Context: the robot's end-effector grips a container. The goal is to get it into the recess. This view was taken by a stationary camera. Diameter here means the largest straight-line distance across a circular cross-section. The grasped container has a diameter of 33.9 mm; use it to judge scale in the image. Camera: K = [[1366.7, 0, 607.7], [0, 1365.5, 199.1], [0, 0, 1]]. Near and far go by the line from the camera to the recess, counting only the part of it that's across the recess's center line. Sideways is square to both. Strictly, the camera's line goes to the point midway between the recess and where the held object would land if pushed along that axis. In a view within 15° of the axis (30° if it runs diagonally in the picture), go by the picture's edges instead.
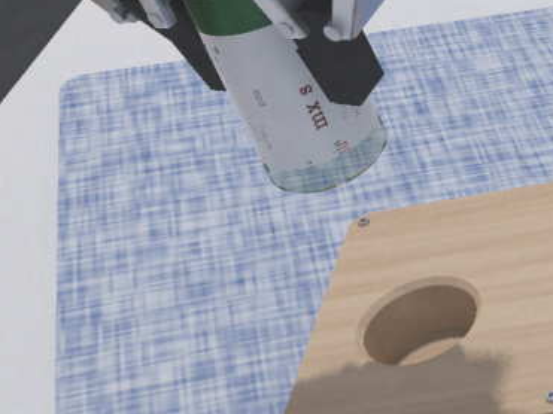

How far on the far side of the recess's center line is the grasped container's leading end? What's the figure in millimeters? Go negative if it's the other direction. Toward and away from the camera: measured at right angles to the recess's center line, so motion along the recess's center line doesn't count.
-3.3
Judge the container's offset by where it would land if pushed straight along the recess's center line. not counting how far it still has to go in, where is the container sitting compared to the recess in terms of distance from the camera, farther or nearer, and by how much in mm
nearer, 3.3 mm
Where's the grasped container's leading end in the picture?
(330, 159)
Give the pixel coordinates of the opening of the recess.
(417, 319)
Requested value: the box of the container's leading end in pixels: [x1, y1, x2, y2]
[279, 128, 382, 193]
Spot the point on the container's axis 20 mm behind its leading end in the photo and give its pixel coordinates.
(303, 99)
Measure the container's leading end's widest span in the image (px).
110 px
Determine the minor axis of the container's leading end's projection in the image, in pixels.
53 px
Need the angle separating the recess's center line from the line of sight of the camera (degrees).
53°
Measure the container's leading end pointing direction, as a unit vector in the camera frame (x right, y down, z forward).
[0.24, 0.79, 0.57]
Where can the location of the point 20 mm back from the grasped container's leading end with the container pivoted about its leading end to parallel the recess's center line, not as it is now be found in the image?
(303, 99)
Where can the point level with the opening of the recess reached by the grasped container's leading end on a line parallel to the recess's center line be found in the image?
(407, 331)
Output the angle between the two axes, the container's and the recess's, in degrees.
0°
